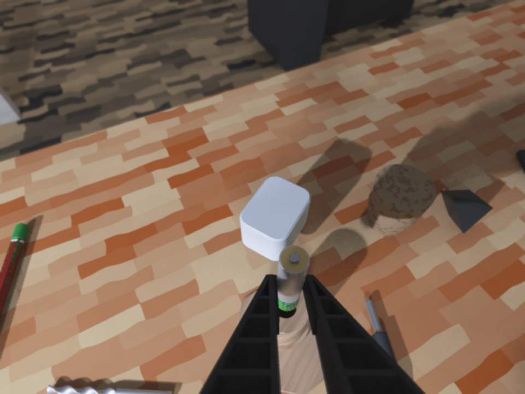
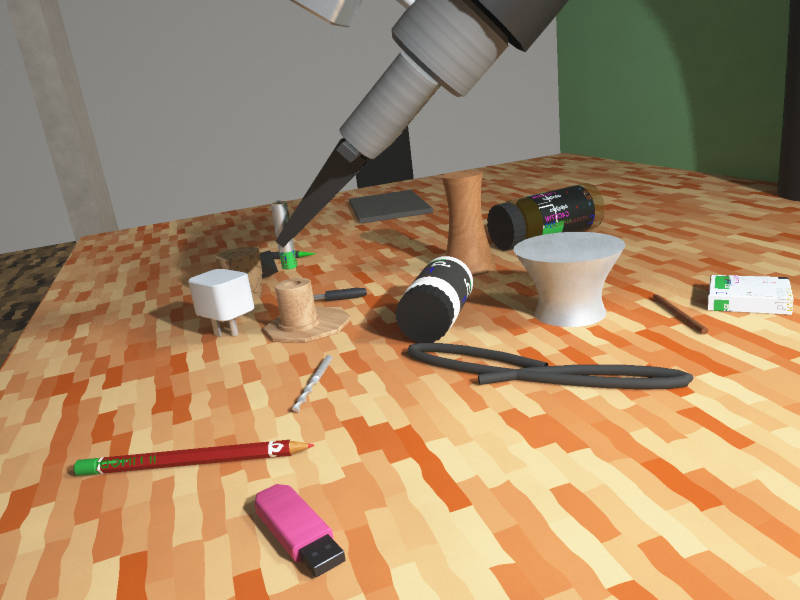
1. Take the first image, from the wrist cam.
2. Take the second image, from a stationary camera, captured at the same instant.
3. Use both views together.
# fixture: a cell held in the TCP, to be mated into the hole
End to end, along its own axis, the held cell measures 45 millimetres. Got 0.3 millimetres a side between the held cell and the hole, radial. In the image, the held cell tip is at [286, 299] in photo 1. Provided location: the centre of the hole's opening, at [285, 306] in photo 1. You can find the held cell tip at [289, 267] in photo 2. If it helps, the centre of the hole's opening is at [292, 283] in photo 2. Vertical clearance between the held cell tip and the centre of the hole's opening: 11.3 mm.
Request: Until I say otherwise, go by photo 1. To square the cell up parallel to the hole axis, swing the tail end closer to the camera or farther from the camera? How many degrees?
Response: 0°
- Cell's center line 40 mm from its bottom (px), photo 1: [293, 263]
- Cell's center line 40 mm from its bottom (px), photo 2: [279, 208]
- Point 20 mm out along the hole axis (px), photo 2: [287, 255]
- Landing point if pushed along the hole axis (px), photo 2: [292, 283]
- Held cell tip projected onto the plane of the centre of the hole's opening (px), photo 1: [285, 306]
